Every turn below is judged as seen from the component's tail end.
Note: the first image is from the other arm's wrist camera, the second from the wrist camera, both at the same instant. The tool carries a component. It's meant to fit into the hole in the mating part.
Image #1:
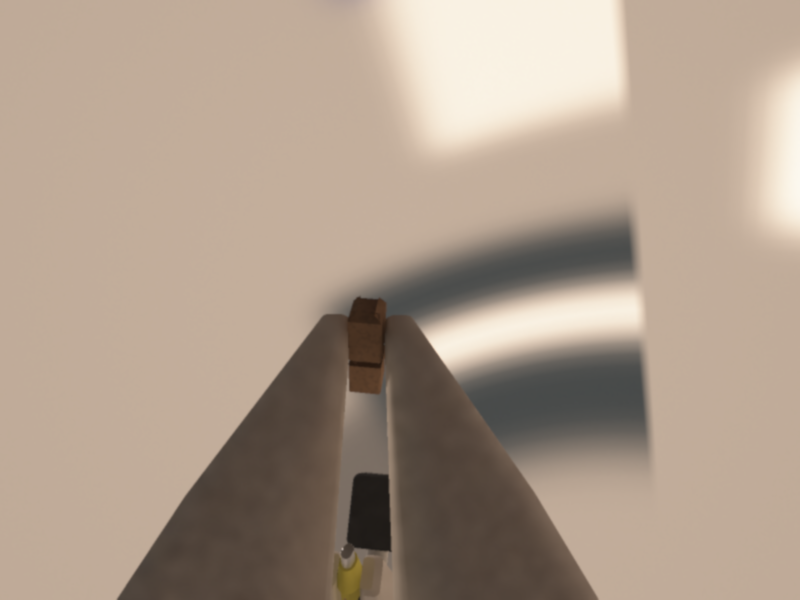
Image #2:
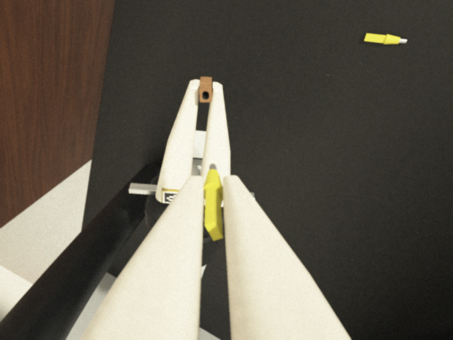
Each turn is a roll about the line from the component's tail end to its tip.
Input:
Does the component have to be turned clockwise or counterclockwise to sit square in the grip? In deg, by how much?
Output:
Clockwise, 22 degrees
